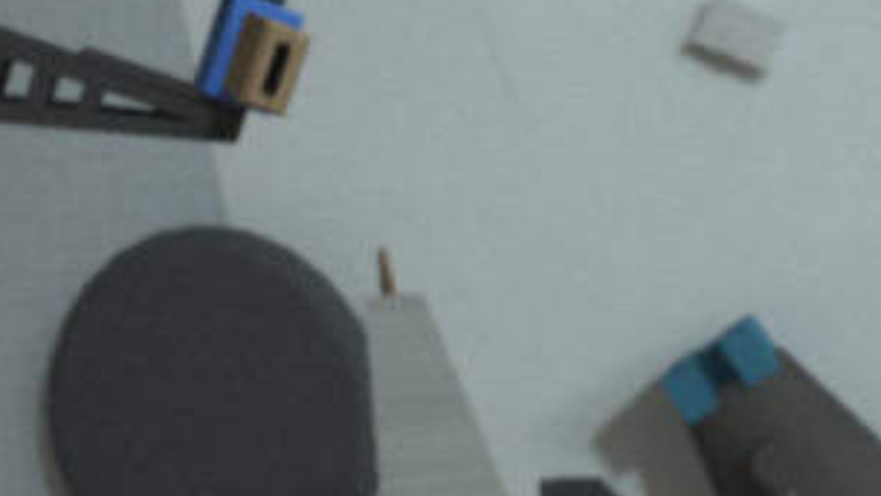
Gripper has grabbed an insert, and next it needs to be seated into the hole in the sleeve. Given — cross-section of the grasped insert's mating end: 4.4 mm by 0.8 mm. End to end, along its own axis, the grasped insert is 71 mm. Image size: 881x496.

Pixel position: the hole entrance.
[276, 69]

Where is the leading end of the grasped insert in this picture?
[382, 267]

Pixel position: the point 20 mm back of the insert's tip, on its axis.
[403, 361]

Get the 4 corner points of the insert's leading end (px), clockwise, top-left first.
[377, 247], [385, 246], [387, 287], [380, 288]

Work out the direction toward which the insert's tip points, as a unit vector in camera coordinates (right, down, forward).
[-0.12, -0.39, 0.91]

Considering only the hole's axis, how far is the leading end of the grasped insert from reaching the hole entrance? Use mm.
Can't tell exactly when looking along the axis: probably 0 to 3 mm. A side view would help.

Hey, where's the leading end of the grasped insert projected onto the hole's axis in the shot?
[276, 70]

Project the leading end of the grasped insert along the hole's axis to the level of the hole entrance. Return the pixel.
[381, 266]

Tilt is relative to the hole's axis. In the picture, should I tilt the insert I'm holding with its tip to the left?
Yes

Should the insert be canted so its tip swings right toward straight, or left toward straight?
Left

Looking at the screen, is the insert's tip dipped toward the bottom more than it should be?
No

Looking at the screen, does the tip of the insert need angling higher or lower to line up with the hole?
Lower

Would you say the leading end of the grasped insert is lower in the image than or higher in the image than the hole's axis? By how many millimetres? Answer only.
20.0 mm lower

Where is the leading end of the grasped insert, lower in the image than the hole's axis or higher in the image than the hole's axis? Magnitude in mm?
20.0 mm lower

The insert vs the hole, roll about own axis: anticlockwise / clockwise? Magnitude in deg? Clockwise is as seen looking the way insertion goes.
25° anticlockwise

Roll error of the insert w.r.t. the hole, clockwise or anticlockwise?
Anticlockwise

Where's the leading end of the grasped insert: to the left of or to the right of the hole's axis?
Right

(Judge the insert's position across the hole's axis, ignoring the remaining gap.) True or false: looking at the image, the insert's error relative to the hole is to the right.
True
